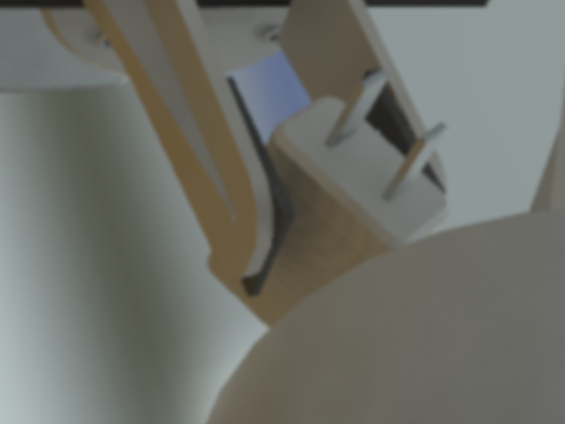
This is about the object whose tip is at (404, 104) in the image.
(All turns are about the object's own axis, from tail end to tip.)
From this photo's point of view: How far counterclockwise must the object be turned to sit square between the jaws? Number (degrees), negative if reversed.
-27
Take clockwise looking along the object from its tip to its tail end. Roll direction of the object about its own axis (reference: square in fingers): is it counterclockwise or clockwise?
counterclockwise
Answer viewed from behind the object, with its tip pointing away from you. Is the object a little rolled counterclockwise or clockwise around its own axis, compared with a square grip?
clockwise
